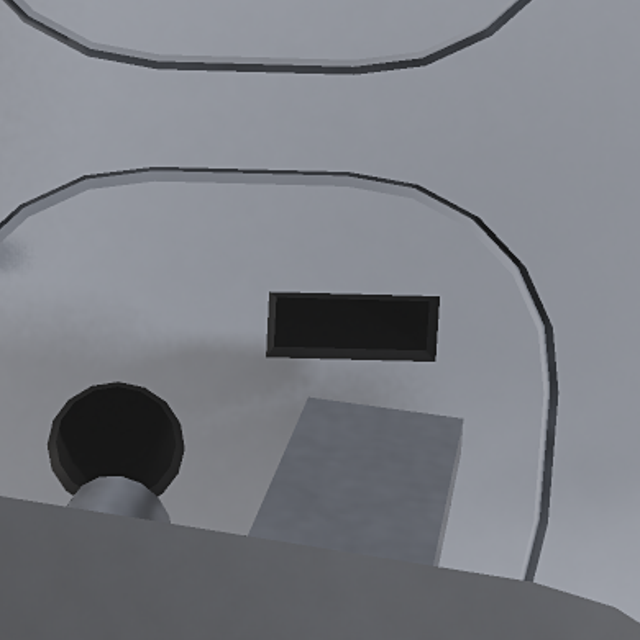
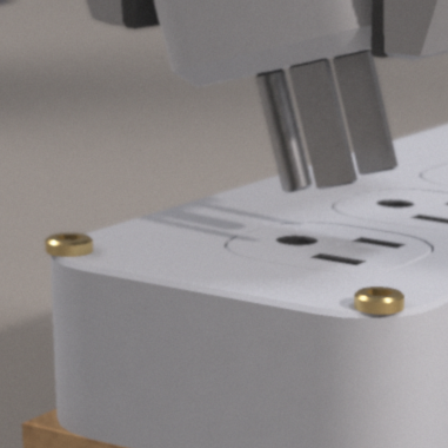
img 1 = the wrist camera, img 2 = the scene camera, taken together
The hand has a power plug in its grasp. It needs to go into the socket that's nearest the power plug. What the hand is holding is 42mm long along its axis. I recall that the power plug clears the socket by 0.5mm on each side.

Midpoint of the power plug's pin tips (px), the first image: (255, 544)
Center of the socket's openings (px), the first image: (238, 450)
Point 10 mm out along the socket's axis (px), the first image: (258, 549)
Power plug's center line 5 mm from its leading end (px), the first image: (231, 601)
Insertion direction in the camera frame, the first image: [0.00, -0.18, 0.98]
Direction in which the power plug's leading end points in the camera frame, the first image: [0.28, -0.16, 0.95]
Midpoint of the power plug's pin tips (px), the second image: (330, 184)
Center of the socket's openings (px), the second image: (329, 245)
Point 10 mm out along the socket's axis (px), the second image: (330, 181)
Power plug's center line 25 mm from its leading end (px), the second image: (291, 18)
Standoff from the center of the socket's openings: 9.6 mm
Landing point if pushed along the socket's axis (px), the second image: (329, 245)
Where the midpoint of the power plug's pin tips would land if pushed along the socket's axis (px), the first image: (236, 449)

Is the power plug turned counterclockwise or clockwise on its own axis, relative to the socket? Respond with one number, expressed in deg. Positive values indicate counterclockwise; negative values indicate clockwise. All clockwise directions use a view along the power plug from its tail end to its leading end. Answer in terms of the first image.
0.0

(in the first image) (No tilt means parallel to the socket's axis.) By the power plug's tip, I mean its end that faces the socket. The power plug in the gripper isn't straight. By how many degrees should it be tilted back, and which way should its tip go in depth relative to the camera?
3.6°, tip toward the camera

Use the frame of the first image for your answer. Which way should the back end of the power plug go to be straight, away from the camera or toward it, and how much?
Away from the camera, 3.6 degrees.

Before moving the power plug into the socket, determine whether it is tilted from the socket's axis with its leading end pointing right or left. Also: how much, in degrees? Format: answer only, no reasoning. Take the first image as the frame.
Right, 16.1°
